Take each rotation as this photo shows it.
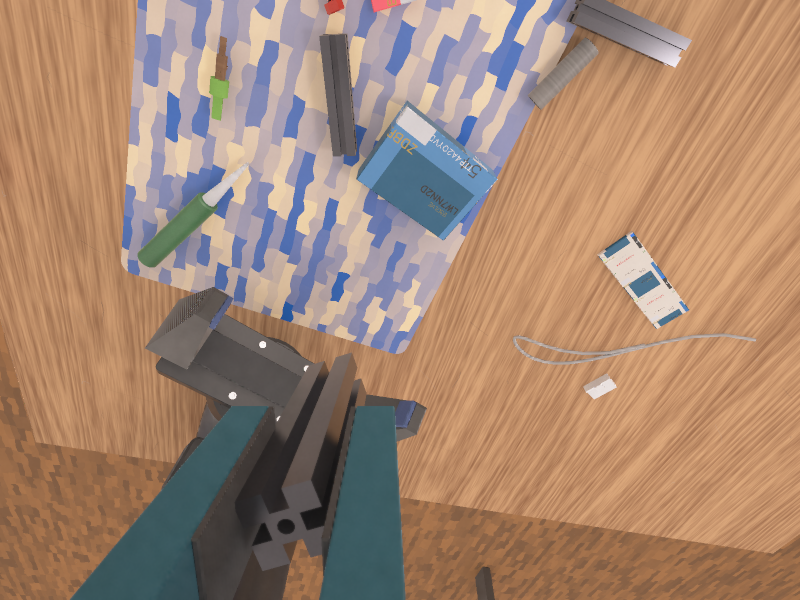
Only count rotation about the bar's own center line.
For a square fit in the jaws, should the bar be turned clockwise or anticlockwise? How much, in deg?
Clockwise, 18°

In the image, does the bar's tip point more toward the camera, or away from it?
Away

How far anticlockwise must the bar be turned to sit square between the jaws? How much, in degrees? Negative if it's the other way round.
-18
